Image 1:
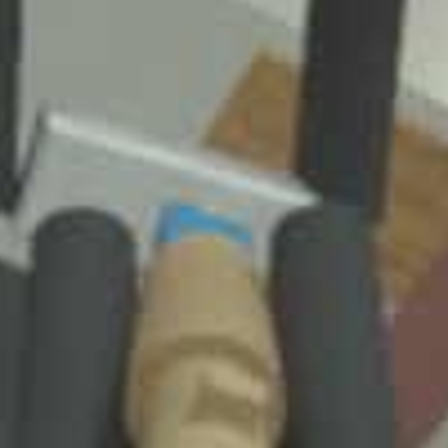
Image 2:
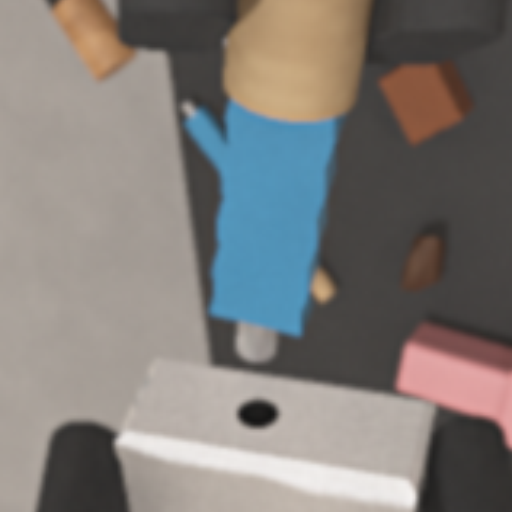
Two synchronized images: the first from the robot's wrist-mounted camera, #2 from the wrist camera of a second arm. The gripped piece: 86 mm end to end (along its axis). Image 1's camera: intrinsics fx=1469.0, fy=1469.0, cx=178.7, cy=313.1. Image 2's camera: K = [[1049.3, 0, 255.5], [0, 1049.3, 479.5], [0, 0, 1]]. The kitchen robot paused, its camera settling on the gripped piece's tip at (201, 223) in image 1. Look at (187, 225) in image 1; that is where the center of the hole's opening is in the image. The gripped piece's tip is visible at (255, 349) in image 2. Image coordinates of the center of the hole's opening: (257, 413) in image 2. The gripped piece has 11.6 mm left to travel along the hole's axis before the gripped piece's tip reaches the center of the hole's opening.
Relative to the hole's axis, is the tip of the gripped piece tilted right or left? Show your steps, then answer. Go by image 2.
Tip at (255, 349)
30 mm back along its center line: (293, 59)
If it were straight, that would be at (244, 60)
The difference has a component of 49.5 px right
At about 12.72 px/mm, that's 49.5 / 12.72 = 3.9 mm
Its tail end leans asin(3.9 / 30) = 7° that way, so its tip points left
=> Left
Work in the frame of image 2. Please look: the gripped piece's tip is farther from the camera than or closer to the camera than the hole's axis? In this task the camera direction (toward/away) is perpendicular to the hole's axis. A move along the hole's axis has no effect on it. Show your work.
Image 2: tip at (255, 349), hole at (257, 413)
Image 1: tip at (201, 223), hole at (187, 225)
Let g be the gap along the axis, d the offset away from image 2's camera, and s the offset to the right in image 2
s ≈ 0.0 mm
In image 2 it looks 6.4 mm out along the axis: 0.71 g + 0.71 d = 6.4
In image 1 it looks 0.6 mm out along the axis: 0.24 g + 0.82 d - 0.52 s = 0.6
Solving: g = 11.7 mm, d = -2.7 mm
=> Closer
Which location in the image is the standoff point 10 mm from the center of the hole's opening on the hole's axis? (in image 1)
(199, 244)
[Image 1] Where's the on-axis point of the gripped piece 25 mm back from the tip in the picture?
(202, 284)
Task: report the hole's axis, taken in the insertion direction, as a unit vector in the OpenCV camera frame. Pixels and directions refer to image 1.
[-0.12, -0.26, 0.96]
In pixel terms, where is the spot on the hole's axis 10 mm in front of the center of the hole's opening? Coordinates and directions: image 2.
(255, 344)
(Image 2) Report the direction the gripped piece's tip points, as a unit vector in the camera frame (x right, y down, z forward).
[-0.10, 0.67, 0.73]
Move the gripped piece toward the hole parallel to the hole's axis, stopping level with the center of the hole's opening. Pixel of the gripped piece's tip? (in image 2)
(258, 430)
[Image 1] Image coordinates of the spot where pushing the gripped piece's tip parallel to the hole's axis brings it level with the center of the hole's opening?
(188, 202)
